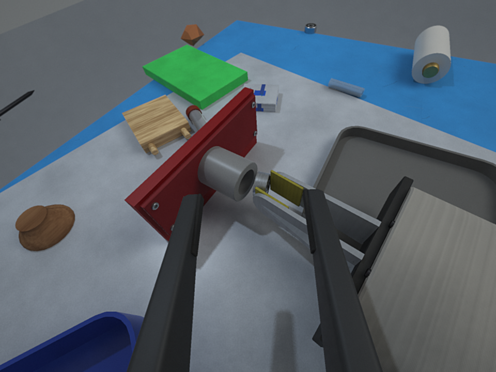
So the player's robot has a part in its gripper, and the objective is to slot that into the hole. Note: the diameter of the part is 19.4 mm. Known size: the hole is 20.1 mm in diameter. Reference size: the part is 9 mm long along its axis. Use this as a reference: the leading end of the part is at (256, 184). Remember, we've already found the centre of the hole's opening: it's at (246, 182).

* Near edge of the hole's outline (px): (241, 179)
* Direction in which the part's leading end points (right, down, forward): [-0.95, -0.20, 0.22]
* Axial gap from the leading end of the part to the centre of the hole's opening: 4.7 mm
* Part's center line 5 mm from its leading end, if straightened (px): (262, 186)
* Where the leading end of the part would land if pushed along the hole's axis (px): (251, 181)

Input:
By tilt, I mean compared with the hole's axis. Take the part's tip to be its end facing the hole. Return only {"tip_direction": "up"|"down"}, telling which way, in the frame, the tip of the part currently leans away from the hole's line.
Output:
{"tip_direction": "down"}

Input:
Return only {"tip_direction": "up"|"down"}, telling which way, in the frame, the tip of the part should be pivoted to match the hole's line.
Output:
{"tip_direction": "up"}

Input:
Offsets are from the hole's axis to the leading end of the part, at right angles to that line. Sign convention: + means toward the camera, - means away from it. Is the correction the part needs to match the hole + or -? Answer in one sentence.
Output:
The correction is +.

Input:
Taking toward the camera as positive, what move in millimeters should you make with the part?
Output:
7.7 mm

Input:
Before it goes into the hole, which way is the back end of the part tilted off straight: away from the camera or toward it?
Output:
The back end is tilted 8° away from the camera.

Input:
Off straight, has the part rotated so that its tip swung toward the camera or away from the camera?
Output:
Toward the camera
